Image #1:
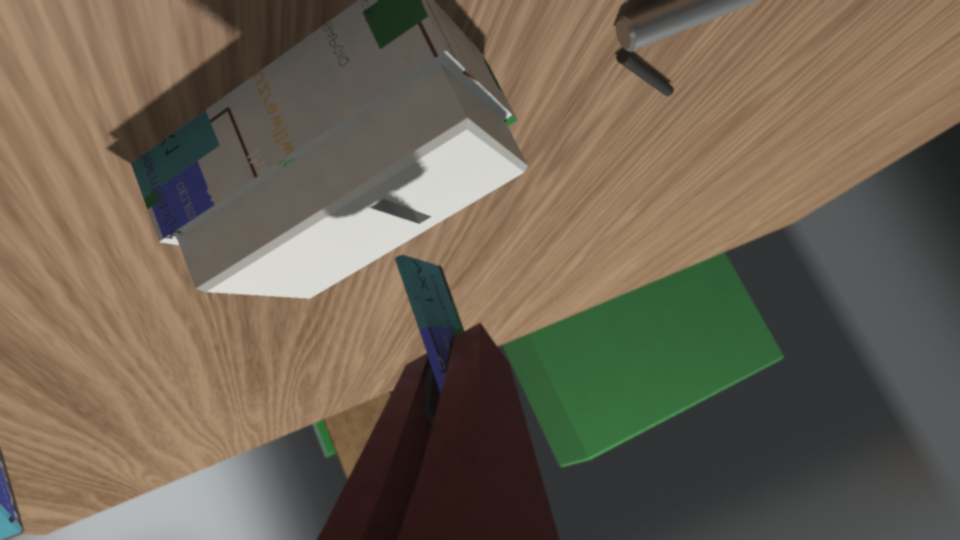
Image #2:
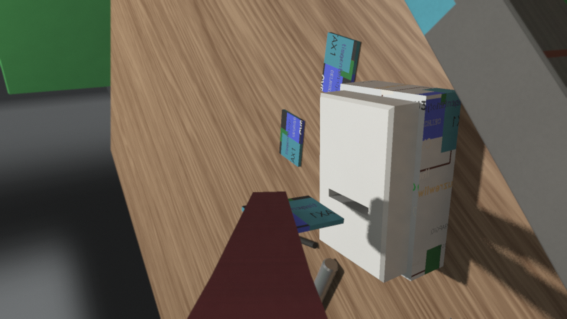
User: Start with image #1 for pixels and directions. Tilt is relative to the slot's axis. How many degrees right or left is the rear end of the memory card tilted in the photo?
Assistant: 5° left.
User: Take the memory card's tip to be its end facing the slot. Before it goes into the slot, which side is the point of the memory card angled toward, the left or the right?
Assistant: It's angled toward the right.
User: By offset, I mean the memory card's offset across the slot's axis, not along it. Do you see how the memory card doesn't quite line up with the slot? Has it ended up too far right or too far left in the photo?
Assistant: It's ended up too far left.
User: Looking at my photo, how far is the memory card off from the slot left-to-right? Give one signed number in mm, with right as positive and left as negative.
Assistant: -1.3 mm
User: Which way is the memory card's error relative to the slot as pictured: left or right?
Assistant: Left
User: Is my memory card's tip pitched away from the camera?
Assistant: No.
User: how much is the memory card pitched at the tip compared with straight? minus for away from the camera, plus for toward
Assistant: +2°
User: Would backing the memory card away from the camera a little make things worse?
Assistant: No
